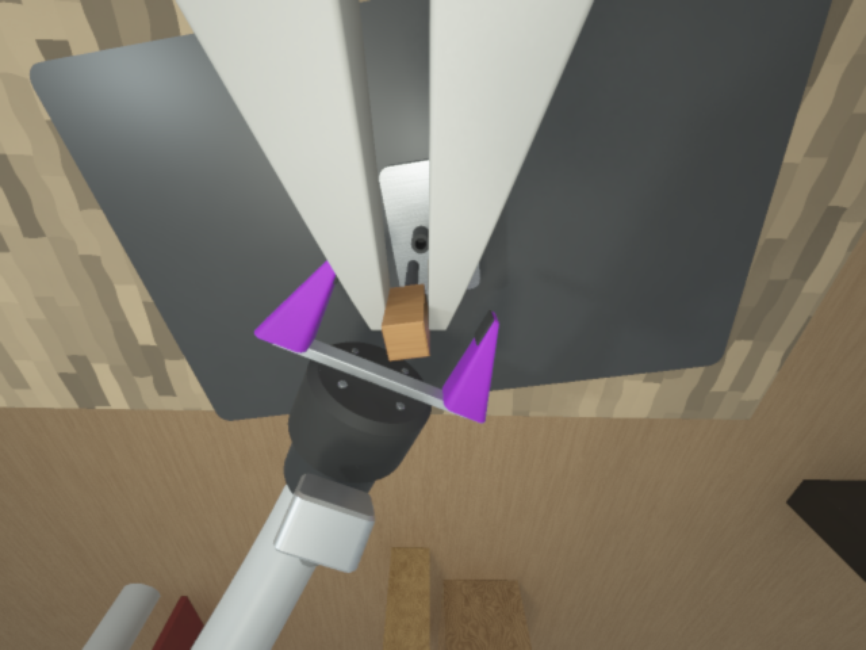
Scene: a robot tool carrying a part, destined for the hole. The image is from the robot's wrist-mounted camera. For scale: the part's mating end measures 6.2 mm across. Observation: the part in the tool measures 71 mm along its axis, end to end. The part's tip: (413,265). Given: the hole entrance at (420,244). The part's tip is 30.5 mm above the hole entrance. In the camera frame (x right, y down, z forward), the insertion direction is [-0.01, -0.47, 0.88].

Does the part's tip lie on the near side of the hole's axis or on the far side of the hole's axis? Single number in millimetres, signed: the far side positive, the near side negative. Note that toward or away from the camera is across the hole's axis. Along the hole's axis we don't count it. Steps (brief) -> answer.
Tip at (413,265), hole at (420,244)
Gap along the axis ≈ 30.5 mm
Pushed straight in, it lands at (415,248)
Its miss has a component of 5.3 px to the far side
Scale that way ≈ 1.7 px/mm
Offset = 5.3 / 1.7 = 3.1 mm
=> +3.1
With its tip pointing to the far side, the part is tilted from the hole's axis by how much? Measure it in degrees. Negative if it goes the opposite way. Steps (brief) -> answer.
Tip at (413,265)
50 mm back along its center line: (408,311)
If it were straight, that would be at (408,306)
The difference has a component of 5.5 px to the far side
At about 2.37 px/mm, that's 5.5 / 2.37 = 2.3 mm
Its back end leans asin(2.3 / 50) = 3° that way, so its tip points to the near side
=> -3
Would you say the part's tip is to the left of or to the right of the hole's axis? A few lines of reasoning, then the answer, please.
Tip at (413,265), hole at (420,244)
Gap along the axis ≈ 30.5 mm
Pushed straight in, it lands at (415,248)
Its miss has a component of 5.2 px left
Scale that way ≈ 1.72 px/mm
Offset = 5.2 / 1.72 = 3.0 mm
=> left
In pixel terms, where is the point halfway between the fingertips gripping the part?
(409,314)
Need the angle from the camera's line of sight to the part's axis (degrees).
21°
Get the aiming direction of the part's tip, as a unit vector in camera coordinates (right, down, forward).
[0.00, -0.51, 0.86]
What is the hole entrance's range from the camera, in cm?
20.8 cm
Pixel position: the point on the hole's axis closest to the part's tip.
(419,259)
